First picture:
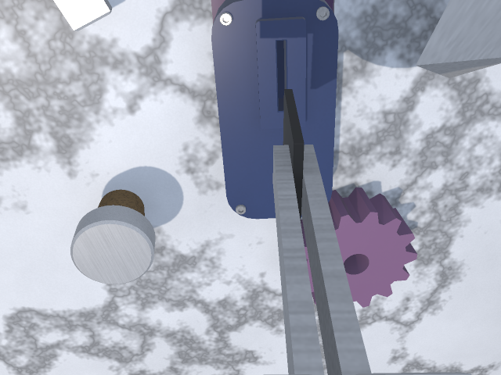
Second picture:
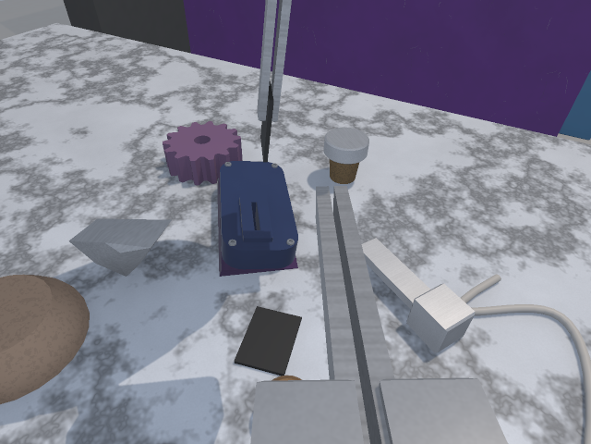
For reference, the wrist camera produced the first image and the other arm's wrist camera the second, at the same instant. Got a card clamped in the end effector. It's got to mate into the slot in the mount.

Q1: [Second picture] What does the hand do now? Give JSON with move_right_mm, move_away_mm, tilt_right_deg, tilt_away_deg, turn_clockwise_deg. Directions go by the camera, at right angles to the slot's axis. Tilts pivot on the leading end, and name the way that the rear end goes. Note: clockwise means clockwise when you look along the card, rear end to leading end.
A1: {"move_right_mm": -1.0, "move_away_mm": -0.7, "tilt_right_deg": 0, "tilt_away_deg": 0, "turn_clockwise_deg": -2}
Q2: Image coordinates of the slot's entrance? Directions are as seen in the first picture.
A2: (282, 77)
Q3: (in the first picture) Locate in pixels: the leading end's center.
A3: (287, 131)
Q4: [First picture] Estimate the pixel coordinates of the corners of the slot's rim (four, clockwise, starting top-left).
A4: (276, 41), (285, 40), (287, 110), (278, 111)
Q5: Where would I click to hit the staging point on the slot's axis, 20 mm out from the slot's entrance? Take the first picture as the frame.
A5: (285, 98)
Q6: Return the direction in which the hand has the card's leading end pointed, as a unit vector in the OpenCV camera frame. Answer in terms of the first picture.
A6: [0.00, -0.52, 0.85]
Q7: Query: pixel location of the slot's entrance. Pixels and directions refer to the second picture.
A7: (255, 215)
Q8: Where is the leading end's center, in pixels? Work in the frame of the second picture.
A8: (263, 149)
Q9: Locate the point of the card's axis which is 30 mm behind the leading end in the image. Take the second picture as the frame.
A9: (269, 93)
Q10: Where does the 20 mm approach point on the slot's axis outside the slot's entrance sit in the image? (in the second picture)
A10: (258, 187)
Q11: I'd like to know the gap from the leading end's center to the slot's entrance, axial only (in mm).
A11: 43 mm
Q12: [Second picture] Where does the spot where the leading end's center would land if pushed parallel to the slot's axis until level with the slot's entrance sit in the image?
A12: (257, 214)
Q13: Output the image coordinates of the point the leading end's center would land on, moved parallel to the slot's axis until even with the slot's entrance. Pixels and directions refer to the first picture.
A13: (278, 79)
